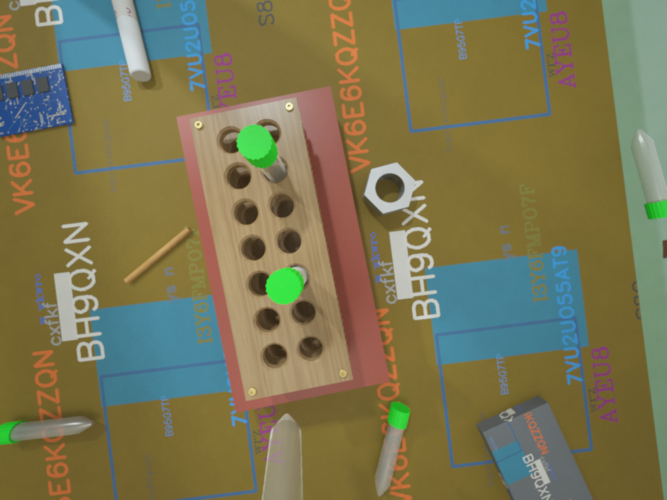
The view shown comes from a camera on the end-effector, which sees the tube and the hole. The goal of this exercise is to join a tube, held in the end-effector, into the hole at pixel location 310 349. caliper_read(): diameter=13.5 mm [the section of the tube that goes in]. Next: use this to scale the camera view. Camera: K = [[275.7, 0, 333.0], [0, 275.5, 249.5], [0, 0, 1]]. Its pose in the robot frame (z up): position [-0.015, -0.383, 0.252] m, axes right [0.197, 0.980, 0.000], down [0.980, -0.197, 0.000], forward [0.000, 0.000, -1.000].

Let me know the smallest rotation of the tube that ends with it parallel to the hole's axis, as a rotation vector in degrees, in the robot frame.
[7, -4, 0]
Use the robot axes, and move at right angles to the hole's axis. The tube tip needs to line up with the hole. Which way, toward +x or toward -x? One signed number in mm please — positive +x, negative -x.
-16
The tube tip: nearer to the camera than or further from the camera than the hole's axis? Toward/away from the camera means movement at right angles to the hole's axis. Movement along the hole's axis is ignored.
further
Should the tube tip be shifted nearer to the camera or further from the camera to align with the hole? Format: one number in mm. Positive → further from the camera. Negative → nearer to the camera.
-19
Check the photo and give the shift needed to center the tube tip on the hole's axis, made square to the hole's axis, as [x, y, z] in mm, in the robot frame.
[-15.9, 11.6, 0.0]
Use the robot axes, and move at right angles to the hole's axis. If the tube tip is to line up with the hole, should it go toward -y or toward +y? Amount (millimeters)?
+y, 12 mm
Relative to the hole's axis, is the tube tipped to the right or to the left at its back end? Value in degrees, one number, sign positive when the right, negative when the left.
8
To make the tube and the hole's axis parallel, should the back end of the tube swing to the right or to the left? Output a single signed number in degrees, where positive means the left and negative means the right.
8
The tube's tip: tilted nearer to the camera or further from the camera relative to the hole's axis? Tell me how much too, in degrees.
0°
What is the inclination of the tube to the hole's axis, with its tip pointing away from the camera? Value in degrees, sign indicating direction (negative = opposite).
0
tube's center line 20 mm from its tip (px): (285, 447)
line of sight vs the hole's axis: 20°
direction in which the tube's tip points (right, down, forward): [-0.13, -0.04, 0.99]
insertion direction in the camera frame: [0.00, 0.00, 1.00]
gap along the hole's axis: 41 mm
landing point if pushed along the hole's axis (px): (297, 377)
